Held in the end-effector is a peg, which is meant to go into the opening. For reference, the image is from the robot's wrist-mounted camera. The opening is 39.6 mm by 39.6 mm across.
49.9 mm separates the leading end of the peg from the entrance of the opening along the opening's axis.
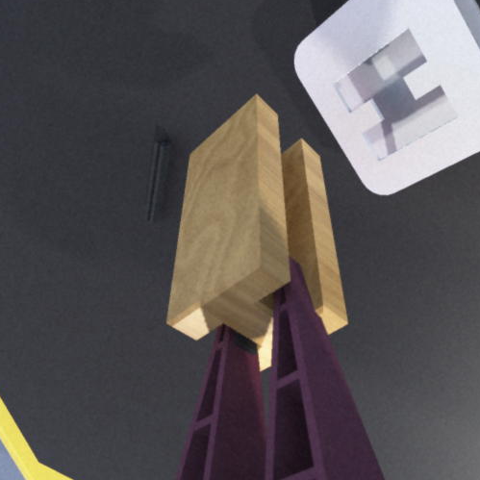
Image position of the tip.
[255, 153]
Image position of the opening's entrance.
[392, 100]
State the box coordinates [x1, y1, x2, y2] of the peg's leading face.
[195, 103, 314, 196]
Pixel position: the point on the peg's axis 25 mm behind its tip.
[255, 192]
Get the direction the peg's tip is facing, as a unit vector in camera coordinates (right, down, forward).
[-0.03, -0.73, 0.69]
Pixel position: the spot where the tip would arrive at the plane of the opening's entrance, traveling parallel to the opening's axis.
[312, 118]
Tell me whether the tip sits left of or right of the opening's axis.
left
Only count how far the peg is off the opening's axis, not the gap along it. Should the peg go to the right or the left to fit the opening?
It should go to the right.
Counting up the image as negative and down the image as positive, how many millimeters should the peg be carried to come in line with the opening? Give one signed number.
-13.9 mm
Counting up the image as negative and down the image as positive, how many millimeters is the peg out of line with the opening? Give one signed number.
+13.9 mm
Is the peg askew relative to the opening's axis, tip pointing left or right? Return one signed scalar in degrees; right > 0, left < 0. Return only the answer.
-31.9
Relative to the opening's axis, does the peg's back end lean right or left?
right
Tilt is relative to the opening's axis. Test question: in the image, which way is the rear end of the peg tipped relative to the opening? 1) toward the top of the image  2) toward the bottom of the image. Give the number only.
2
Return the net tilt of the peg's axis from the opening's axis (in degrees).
34.2
